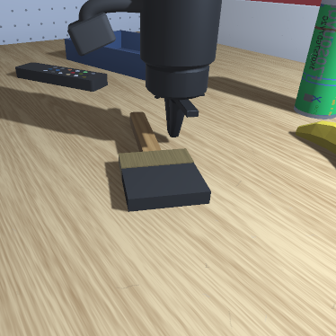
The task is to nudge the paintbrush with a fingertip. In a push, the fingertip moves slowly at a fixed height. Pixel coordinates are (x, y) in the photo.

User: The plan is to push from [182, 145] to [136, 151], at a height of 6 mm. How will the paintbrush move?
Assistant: It slides, and turns counterclockwise by about 20° (seen from above).

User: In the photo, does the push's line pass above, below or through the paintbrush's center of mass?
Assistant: Above it

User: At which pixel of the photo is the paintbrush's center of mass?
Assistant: [153, 160]
